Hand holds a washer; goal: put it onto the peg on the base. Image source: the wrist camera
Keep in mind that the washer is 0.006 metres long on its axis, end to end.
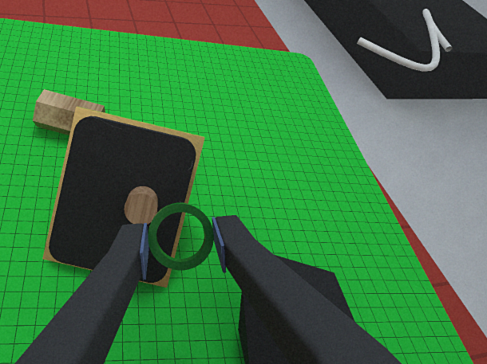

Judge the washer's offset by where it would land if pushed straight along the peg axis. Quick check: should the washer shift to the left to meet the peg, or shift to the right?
It should shift to the left.
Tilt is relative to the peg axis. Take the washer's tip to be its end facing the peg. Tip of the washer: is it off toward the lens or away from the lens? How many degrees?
Away from the lens, 10°
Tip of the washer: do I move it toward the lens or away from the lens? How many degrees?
Toward the lens, 10°
